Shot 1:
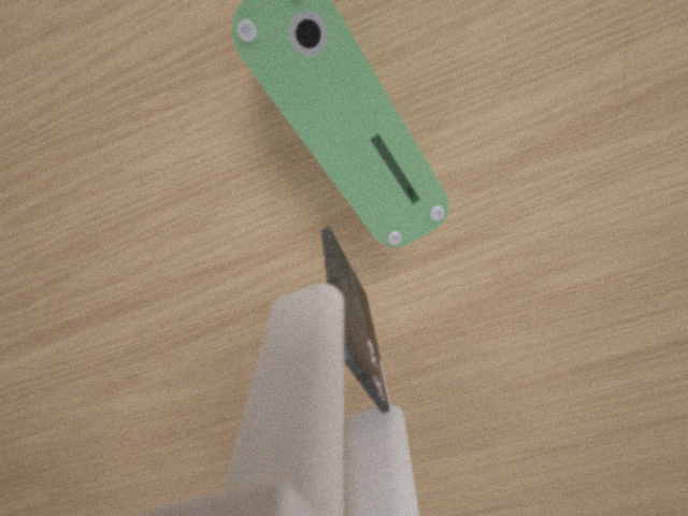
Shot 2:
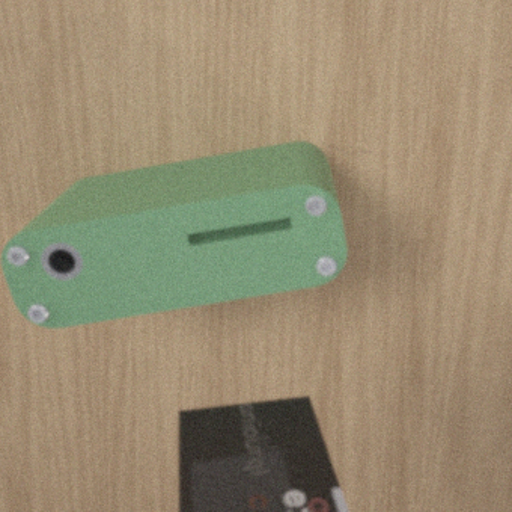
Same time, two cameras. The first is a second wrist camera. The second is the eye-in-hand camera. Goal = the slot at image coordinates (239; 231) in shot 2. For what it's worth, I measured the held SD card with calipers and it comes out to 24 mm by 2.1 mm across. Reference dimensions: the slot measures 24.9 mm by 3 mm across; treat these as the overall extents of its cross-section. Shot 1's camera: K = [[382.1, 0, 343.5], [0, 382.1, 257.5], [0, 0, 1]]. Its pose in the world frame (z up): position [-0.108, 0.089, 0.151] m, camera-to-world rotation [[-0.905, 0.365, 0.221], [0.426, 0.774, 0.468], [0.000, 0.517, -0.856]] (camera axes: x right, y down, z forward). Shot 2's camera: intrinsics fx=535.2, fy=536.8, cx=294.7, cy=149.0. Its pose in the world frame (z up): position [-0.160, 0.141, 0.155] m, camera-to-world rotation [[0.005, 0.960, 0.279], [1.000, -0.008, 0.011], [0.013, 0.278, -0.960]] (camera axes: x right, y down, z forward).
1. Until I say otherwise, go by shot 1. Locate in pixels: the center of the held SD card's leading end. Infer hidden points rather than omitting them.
(345, 263)
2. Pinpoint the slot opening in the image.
(396, 170)
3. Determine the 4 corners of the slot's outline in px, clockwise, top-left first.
(369, 139), (378, 133), (420, 199), (412, 204)
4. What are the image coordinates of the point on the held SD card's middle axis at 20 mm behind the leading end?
(357, 330)
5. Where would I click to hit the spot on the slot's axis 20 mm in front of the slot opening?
(405, 196)
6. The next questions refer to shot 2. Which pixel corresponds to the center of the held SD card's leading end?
(245, 407)
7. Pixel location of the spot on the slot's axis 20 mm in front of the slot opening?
(231, 274)
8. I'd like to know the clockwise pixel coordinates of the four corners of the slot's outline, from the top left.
(186, 234), (290, 217), (292, 228), (189, 246)
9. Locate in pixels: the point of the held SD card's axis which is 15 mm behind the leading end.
(256, 473)
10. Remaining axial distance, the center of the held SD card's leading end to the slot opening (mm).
35 mm
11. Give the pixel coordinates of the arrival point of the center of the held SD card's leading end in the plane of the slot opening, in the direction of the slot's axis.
(256, 301)
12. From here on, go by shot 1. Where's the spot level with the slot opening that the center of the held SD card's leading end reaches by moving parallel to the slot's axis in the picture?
(345, 205)
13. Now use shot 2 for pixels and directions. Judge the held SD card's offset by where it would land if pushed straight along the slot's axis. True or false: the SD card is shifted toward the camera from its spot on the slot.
False
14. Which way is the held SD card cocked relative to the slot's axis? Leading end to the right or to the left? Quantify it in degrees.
11 degrees left
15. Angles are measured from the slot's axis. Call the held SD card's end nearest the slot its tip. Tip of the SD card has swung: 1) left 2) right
1
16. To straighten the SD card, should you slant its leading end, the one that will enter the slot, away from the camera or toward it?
toward
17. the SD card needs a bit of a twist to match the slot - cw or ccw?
ccw
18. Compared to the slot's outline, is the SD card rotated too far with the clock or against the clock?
with
